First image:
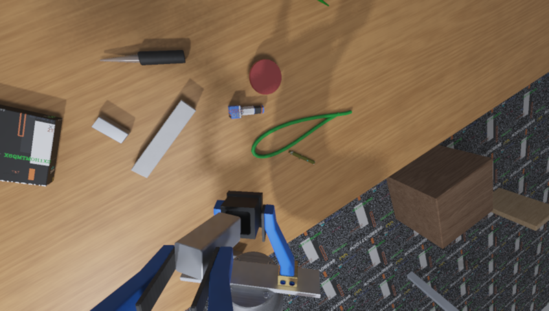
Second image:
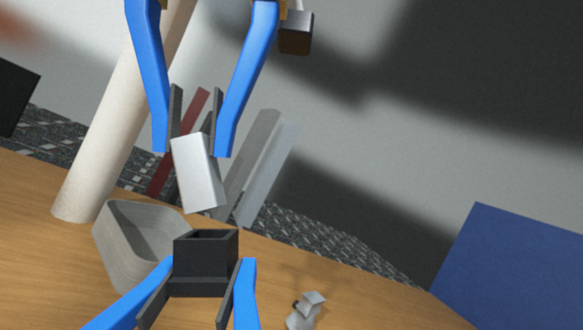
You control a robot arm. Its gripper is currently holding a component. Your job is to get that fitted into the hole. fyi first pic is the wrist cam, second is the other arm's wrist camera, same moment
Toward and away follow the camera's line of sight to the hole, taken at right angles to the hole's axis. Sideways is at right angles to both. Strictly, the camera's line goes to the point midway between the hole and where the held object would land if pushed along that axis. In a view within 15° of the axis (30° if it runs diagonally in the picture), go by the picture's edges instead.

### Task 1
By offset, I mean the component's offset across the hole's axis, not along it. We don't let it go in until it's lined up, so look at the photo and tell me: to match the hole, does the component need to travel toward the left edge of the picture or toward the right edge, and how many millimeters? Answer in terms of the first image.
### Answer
Toward the right edge, 3.9 mm
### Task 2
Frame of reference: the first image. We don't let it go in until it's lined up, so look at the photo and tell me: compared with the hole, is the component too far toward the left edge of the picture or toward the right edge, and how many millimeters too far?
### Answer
Toward the left edge, 3.9 mm
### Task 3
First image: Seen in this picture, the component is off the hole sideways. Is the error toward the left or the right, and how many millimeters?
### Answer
Toward the left, 3.9 mm
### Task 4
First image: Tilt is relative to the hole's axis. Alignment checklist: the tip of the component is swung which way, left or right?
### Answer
right
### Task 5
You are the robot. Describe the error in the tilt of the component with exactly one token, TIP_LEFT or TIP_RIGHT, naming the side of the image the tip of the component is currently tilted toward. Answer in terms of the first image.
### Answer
TIP_RIGHT
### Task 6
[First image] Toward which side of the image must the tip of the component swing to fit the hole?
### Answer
Left
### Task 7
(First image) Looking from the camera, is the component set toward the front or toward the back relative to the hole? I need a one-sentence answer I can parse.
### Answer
It is set toward the front.
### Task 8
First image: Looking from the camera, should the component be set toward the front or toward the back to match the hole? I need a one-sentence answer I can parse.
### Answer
It should be set toward the back.
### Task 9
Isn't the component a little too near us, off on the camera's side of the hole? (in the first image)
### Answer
Yes
